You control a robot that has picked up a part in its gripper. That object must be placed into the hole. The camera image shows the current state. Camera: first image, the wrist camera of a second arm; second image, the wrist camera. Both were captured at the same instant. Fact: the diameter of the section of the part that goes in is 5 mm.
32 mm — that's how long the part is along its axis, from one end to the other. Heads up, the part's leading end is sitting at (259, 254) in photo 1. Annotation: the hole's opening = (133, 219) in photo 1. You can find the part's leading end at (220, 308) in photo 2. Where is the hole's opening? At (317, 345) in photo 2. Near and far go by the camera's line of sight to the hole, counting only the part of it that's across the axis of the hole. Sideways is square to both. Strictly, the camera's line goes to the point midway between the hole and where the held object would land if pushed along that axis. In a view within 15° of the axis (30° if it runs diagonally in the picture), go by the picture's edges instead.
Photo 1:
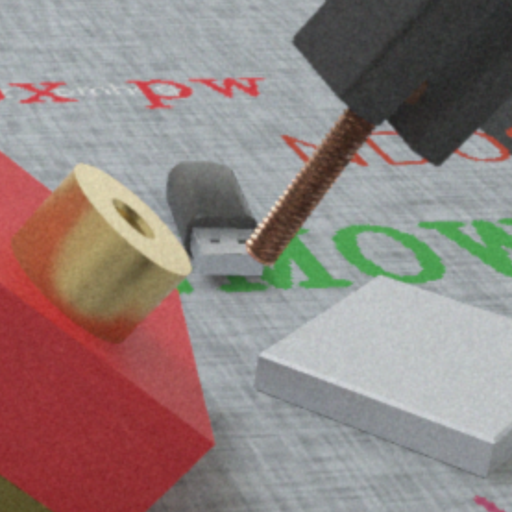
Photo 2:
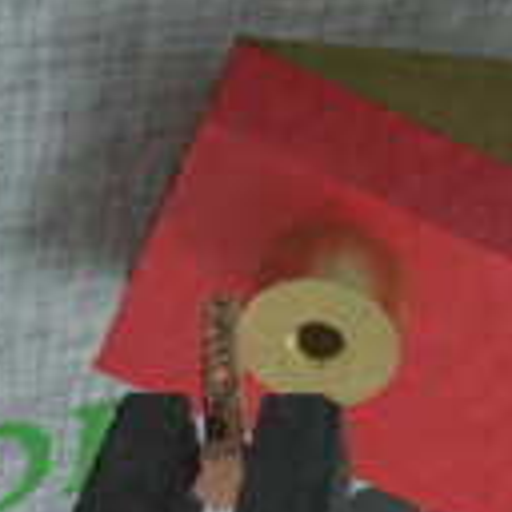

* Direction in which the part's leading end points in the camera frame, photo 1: [-0.47, 0.67, 0.58]
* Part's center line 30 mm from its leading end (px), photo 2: (226, 471)
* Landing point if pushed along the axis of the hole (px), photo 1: (215, 299)

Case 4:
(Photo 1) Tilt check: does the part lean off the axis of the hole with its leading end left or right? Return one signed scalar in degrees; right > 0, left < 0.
8

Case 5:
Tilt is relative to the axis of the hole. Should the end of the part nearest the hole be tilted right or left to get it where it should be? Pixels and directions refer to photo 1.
left
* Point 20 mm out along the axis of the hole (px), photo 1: (233, 112)

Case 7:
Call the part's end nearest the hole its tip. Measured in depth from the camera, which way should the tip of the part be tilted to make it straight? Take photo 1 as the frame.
Toward the camera

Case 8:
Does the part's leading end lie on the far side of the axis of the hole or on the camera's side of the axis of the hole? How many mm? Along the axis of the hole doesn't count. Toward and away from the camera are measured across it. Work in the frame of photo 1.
Camera's side, 0.7 mm

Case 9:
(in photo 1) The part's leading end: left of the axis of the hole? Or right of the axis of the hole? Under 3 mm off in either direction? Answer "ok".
Right

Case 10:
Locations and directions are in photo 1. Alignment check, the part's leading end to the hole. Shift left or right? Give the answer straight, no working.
Left
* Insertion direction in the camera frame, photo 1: [-0.63, 0.65, 0.43]
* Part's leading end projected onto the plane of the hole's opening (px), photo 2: (234, 267)
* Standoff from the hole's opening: 8.7 mm
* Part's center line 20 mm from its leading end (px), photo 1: (344, 139)
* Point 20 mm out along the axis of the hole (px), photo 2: (293, 447)
